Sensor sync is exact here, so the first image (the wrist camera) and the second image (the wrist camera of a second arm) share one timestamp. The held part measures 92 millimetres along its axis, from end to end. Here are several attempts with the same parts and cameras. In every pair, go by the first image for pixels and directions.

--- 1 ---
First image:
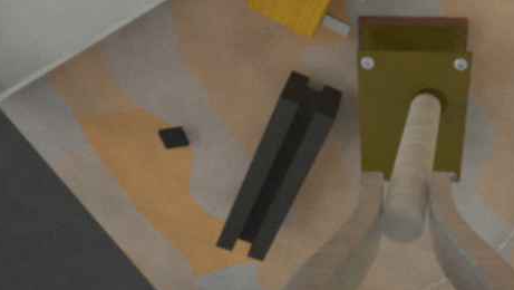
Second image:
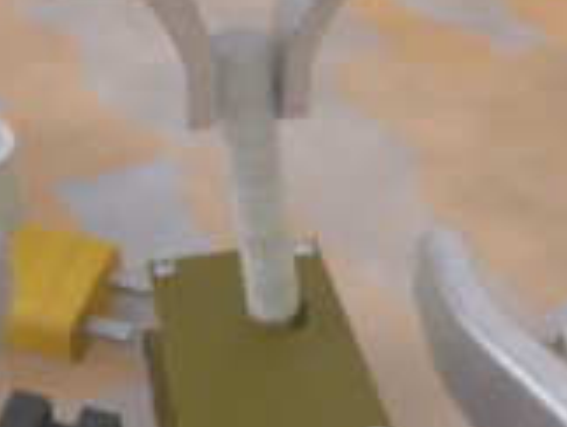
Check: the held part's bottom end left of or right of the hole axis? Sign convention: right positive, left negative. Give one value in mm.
-1.9

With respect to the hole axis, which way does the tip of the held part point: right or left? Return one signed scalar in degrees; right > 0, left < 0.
7.0
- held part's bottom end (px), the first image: (425, 107)

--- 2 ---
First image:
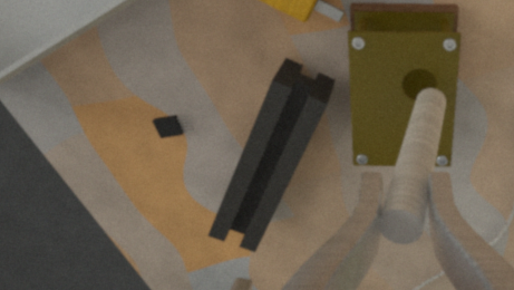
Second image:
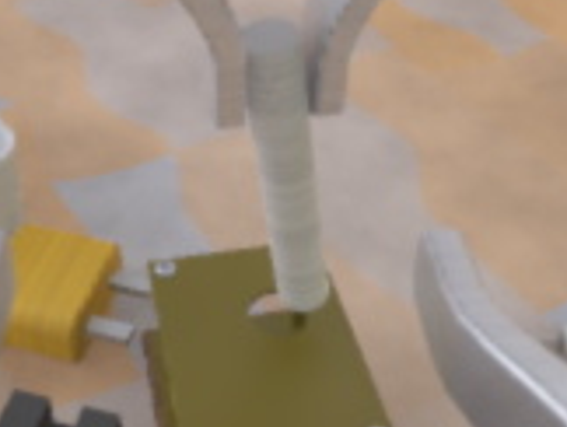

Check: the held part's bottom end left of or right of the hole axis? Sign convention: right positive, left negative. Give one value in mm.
5.3

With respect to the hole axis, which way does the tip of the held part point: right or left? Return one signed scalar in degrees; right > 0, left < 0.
9.4
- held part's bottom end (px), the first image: (431, 101)

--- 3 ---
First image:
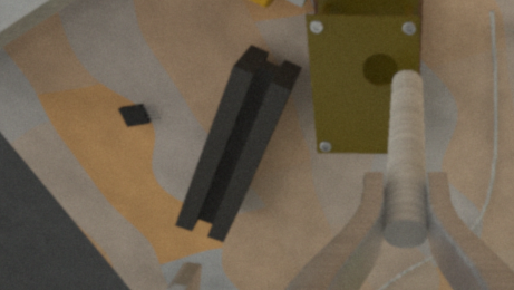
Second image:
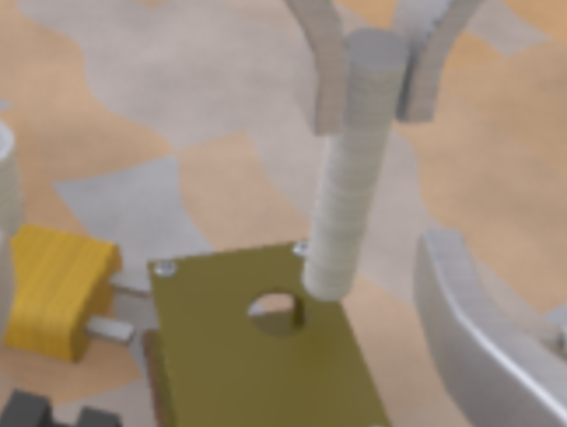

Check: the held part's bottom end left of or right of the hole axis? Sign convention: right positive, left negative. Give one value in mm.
14.0

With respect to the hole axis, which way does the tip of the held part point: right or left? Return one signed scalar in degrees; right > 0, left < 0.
0.3
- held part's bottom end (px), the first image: (407, 82)

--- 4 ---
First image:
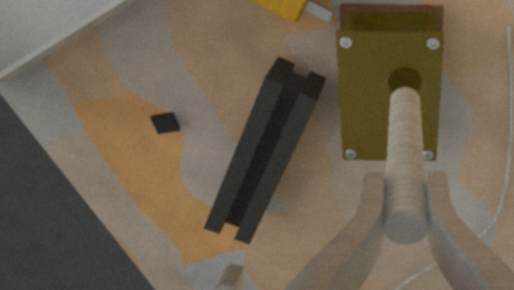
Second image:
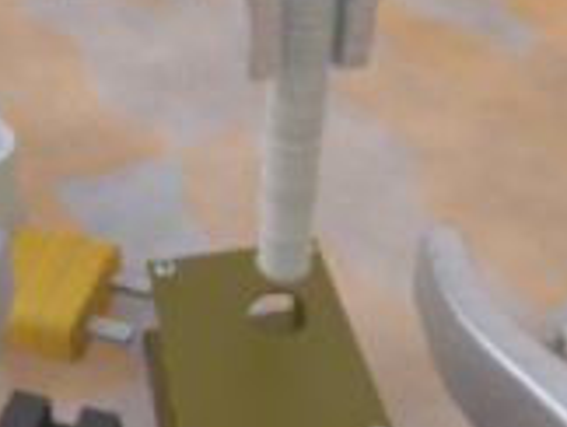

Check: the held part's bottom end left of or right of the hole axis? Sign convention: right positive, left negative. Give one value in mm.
0.0

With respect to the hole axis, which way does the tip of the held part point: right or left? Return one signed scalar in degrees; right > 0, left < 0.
0.0
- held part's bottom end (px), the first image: (405, 100)

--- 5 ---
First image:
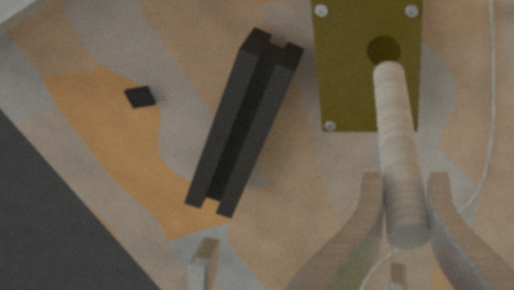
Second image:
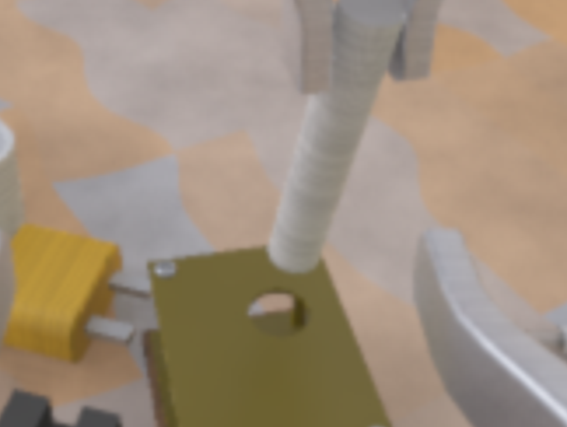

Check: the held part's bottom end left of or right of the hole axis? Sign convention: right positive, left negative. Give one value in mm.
2.9

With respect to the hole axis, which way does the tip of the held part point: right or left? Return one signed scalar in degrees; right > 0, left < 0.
-4.8
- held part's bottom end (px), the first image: (388, 73)
